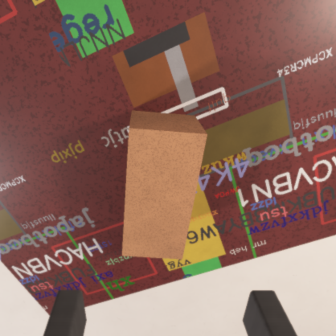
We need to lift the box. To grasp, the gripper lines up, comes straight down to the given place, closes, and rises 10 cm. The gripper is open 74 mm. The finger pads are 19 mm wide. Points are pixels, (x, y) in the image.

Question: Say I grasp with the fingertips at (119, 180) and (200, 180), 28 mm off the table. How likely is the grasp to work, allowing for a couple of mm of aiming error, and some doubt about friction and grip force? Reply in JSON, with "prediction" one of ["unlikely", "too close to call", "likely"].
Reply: {"prediction": "likely"}
